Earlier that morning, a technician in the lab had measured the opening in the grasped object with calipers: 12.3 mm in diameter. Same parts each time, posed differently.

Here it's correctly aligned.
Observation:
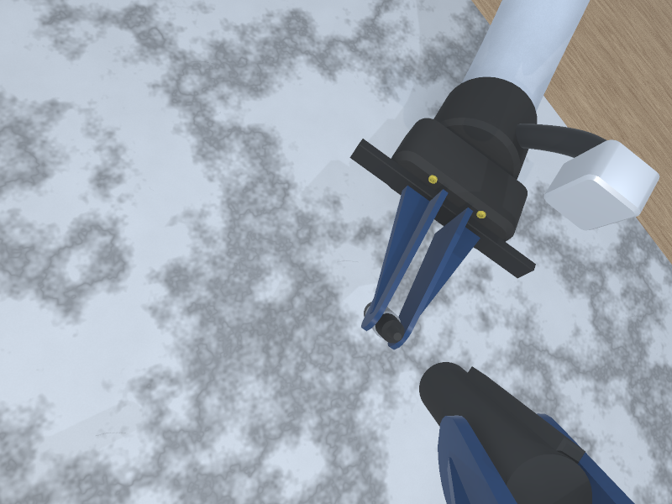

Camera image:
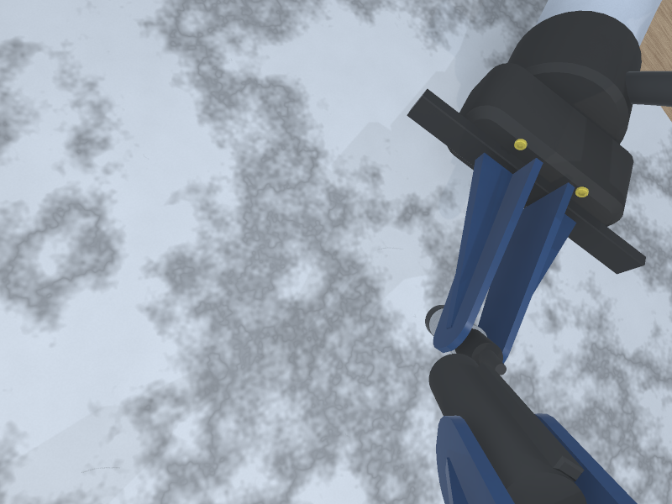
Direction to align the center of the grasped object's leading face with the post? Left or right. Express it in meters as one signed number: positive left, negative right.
-0.0162
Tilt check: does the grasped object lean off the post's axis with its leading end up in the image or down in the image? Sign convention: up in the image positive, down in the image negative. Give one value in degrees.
2
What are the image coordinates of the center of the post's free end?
(500, 369)
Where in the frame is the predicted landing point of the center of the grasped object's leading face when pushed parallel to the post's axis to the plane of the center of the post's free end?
(447, 369)
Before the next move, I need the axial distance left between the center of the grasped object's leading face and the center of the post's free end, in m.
0.0067 m

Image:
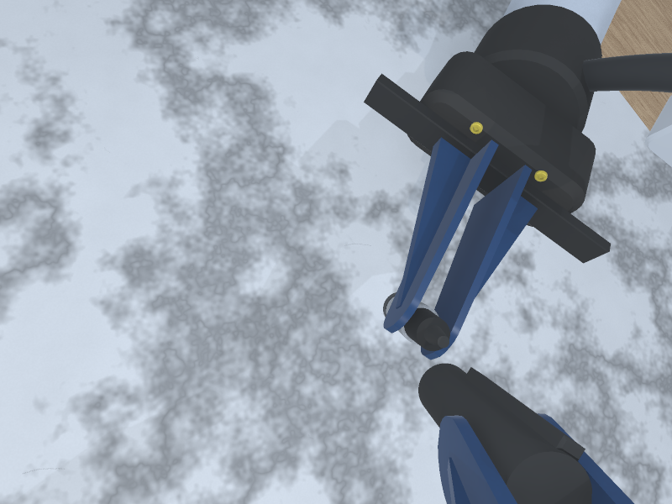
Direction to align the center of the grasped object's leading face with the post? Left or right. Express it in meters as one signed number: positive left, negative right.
-0.0002
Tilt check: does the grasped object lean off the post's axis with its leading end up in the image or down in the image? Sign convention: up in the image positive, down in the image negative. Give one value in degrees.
-1
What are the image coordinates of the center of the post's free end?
(443, 341)
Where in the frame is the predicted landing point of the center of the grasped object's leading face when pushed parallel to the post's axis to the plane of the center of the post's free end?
(442, 387)
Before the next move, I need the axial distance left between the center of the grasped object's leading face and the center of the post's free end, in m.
0.0013 m
